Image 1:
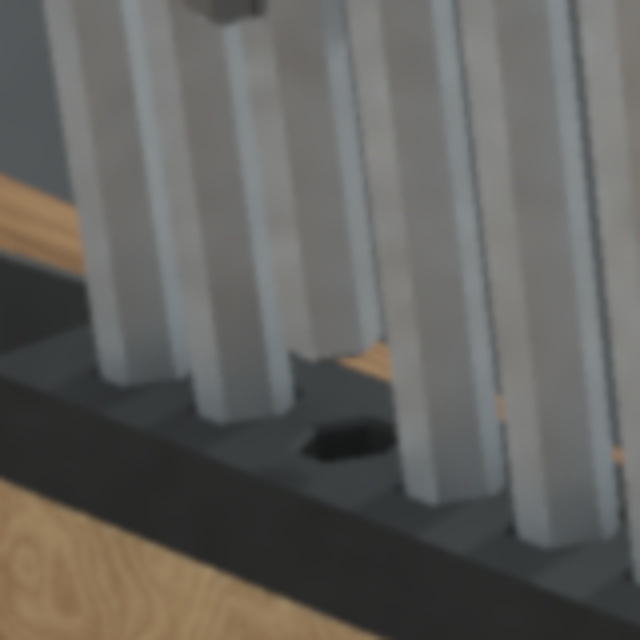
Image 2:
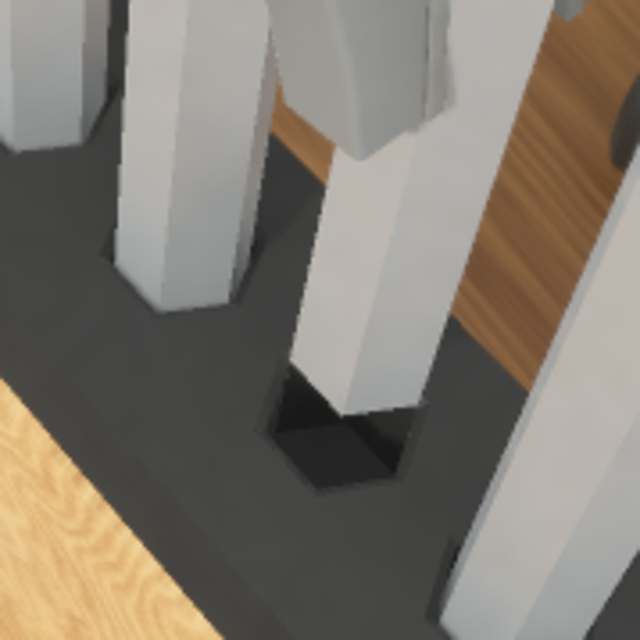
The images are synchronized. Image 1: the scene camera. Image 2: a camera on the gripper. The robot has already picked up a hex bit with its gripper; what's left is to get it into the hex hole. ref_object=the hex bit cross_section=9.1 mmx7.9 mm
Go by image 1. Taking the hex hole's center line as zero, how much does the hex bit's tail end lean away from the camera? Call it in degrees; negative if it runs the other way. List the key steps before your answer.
Tip at [333, 346]
30 mm back along its center line: [293, 29]
If it were straight, that would be at [292, 29]
The difference has a component of 0.0 px further from the camera
At about 3.31 px/mm, that's 0.0 / 3.31 = 0.0 mm
Its tail end leans asin(0.0 / 30) = 0° that way
Answer: 0
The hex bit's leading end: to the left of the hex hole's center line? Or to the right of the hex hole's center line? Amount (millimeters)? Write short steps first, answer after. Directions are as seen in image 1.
Tip at [333, 346], hex hole at [347, 439]
Gap along the axis ≈ 9.0 mm
Pushed straight in, it lands at [345, 438]
Its miss has a component of 2.1 px to the left
Scale that way ≈ 10.96 px/mm
Offset = 2.1 / 10.96 = 0.2 mm
Answer: 0.2 mm left
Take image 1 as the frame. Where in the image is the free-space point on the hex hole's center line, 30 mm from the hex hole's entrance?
[307, 127]
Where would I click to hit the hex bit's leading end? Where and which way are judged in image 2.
[364, 353]
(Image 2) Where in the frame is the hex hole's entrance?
[342, 415]
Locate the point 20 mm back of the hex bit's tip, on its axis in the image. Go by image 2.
[413, 174]
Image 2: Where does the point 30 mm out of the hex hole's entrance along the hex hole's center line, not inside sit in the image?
[412, 160]
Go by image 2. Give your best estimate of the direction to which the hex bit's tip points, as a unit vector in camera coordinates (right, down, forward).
[-0.10, 0.58, 0.81]
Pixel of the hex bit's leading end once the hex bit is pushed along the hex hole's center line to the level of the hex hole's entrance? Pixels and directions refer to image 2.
[345, 419]
